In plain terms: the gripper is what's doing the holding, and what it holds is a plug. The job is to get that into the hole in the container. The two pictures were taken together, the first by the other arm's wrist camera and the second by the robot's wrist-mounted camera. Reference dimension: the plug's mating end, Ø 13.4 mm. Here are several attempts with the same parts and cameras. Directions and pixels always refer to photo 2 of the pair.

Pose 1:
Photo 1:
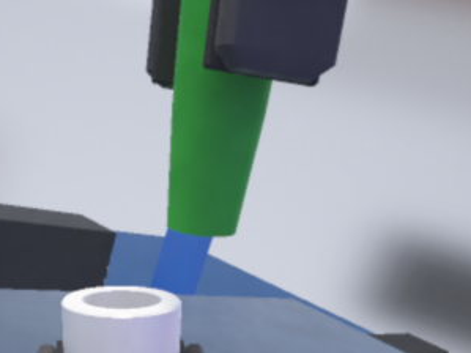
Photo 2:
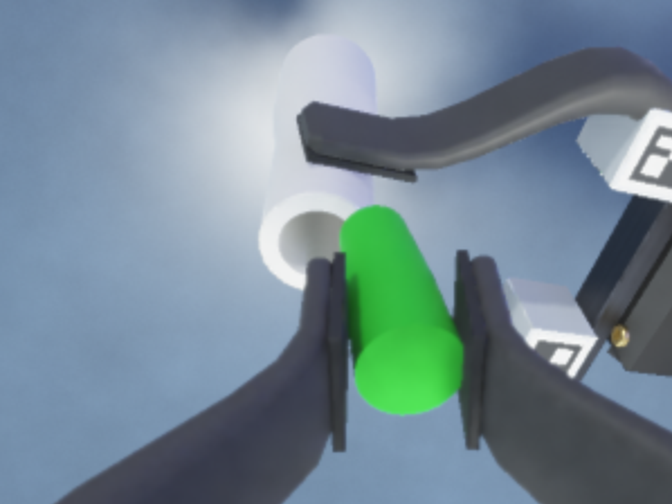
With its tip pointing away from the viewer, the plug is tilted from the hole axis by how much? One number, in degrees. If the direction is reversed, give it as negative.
3

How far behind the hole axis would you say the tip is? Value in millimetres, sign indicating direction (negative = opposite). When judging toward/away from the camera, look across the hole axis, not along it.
-10
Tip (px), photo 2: [373, 235]
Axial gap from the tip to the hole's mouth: 13 mm

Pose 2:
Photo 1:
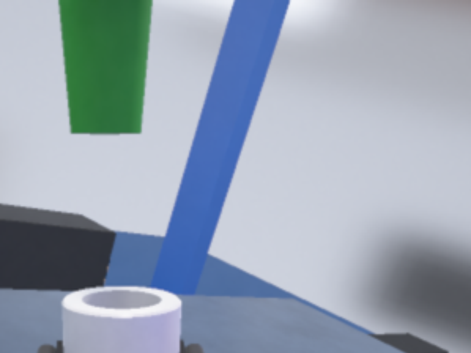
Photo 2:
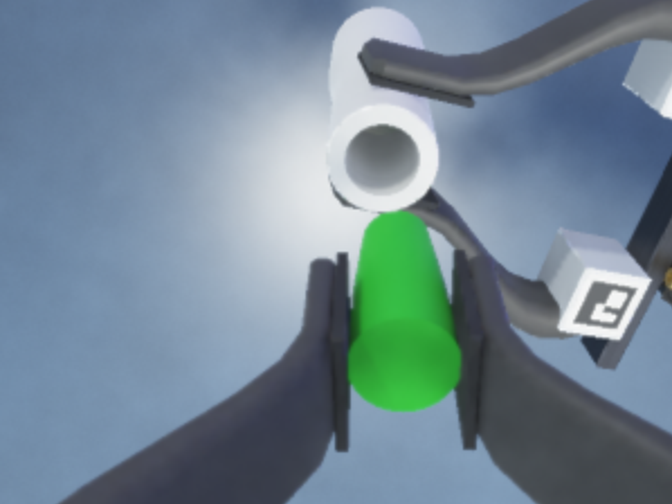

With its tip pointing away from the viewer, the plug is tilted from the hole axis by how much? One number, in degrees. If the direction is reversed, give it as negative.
0

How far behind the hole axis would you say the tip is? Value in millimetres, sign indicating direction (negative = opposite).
3
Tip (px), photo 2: [396, 241]
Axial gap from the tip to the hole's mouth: 27 mm

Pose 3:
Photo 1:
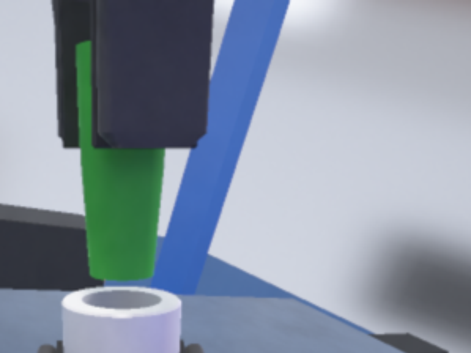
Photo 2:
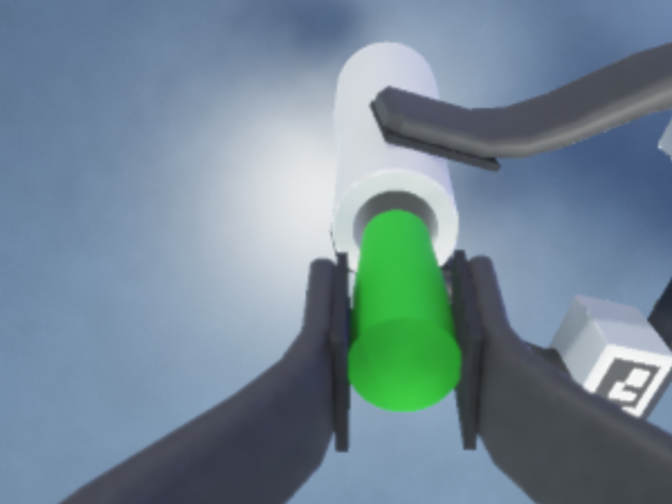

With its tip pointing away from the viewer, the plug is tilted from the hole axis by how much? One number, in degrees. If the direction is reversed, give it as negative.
0

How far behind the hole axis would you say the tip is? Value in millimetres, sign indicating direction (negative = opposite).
0
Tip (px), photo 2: [396, 241]
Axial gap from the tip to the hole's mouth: 4 mm

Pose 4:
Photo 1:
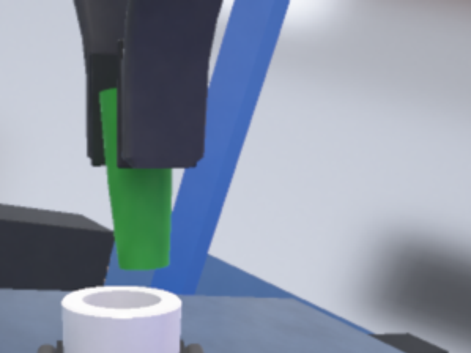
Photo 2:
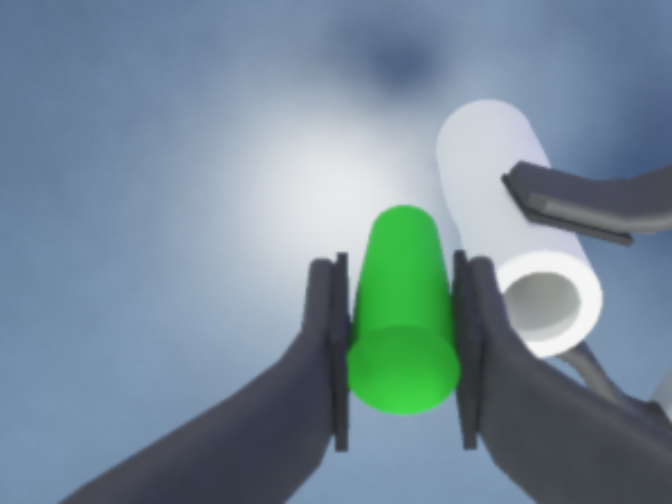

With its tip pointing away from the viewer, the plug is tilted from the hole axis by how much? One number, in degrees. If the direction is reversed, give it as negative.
-2

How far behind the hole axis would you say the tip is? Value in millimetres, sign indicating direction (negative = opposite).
-19
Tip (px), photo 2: [404, 235]
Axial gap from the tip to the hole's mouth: 1 mm

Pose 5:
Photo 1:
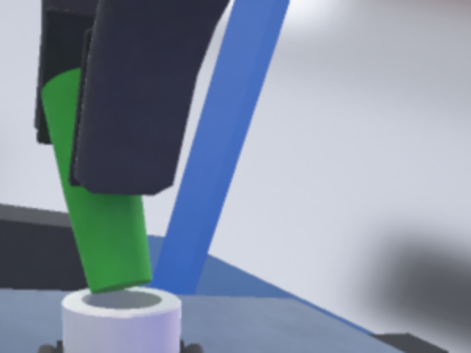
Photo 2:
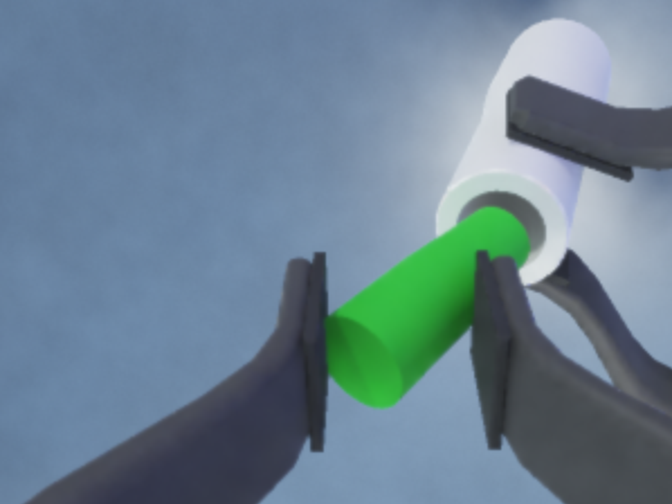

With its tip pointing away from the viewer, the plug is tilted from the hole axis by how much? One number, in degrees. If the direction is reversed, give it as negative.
-9

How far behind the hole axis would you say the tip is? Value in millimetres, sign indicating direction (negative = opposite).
0
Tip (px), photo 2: [498, 239]
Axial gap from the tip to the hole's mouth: 2 mm

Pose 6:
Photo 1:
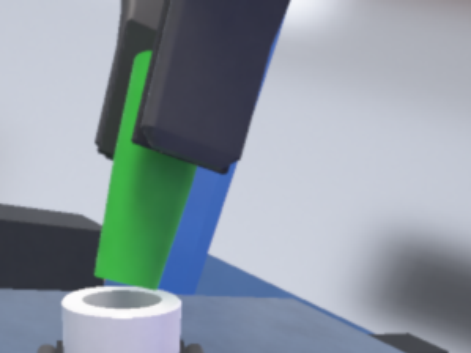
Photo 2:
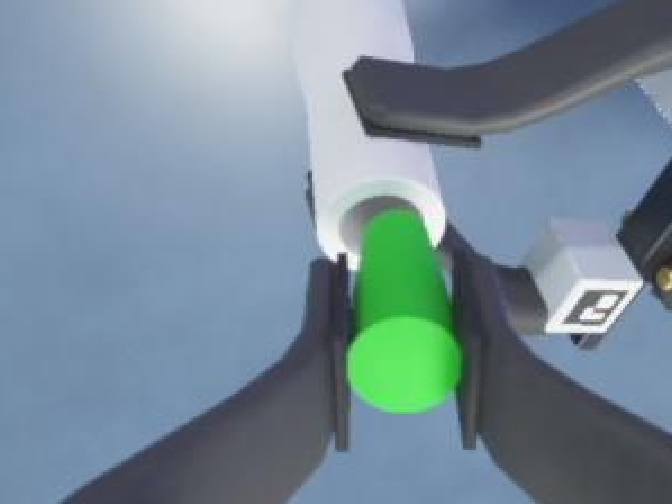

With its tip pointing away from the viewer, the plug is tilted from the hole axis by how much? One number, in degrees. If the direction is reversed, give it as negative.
17

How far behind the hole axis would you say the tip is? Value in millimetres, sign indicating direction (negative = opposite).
0
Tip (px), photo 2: [396, 241]
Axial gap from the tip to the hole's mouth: 3 mm
